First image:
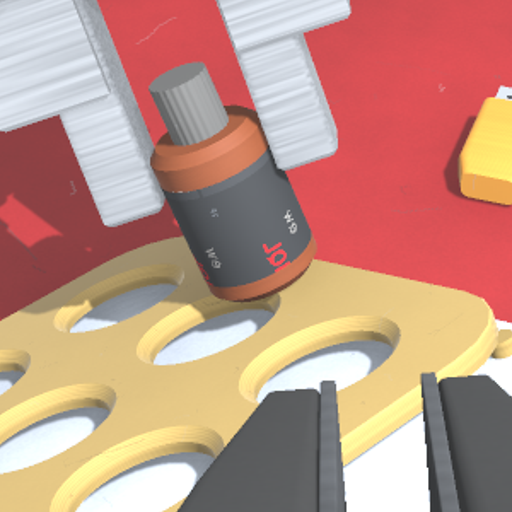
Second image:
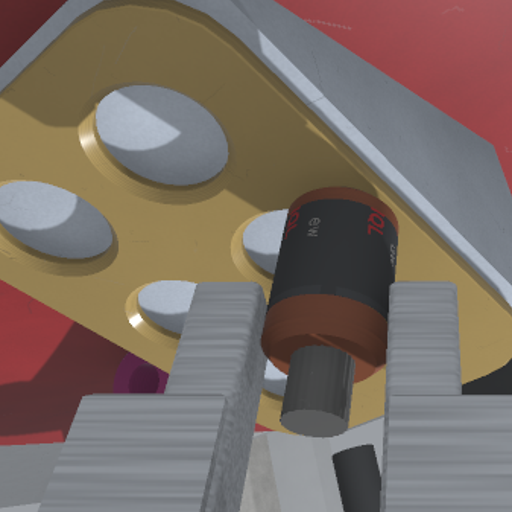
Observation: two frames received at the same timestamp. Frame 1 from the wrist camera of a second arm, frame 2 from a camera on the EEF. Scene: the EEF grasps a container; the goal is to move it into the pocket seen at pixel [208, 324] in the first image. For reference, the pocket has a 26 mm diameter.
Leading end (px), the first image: (266, 274)
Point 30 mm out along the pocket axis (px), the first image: (154, 187)
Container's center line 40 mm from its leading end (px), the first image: (189, 103)
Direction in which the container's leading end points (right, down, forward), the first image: [0.35, 0.86, 0.38]
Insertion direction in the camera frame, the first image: [0.32, 0.90, 0.28]
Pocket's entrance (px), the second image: (297, 257)
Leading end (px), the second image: (344, 217)
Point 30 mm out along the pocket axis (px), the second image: (278, 368)
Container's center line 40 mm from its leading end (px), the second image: (318, 391)
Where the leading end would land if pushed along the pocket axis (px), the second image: (344, 213)
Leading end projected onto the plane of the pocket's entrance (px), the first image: (268, 279)
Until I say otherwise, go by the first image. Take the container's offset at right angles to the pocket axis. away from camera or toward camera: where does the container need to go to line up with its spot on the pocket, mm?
toward camera, 11 mm
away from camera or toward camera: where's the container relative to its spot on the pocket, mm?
away from camera, 11 mm
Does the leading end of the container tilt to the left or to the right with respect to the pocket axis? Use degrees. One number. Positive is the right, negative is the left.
3
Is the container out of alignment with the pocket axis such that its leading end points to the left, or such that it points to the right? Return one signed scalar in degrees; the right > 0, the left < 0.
3
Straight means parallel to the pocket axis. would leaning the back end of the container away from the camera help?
yes
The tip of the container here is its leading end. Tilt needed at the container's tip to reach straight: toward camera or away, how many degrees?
Toward, 5°
